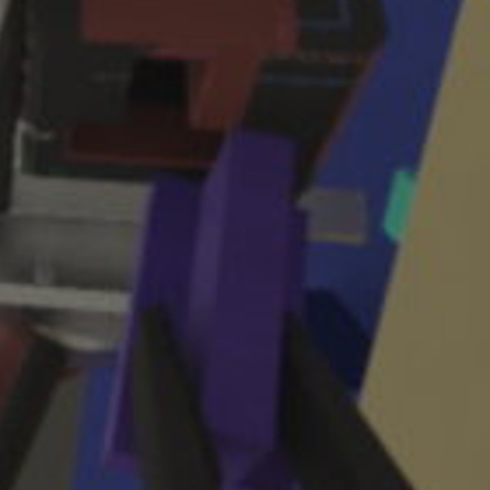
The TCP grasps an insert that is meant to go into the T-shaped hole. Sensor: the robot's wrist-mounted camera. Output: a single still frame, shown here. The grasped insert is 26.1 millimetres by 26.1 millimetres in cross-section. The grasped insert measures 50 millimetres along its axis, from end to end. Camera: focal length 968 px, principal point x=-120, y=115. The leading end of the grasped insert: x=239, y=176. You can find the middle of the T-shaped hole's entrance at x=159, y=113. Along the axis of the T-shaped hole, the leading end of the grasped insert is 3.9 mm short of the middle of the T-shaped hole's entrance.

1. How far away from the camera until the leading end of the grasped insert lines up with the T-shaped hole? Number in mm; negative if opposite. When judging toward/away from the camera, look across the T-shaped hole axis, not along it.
-14.1
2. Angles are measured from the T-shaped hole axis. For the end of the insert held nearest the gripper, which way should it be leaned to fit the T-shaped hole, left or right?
right
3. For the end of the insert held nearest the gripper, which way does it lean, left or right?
left
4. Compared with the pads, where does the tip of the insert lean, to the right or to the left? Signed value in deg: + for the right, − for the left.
16
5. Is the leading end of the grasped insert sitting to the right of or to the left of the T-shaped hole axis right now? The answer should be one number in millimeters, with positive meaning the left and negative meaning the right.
-11.9
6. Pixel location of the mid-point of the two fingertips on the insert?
x=206, y=332
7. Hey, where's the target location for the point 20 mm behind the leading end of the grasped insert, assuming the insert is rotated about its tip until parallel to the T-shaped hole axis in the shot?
x=251, y=282
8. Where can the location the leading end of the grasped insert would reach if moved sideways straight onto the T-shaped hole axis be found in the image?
x=160, y=133
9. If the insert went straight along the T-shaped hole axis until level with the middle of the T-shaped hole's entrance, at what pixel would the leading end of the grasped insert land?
x=237, y=157
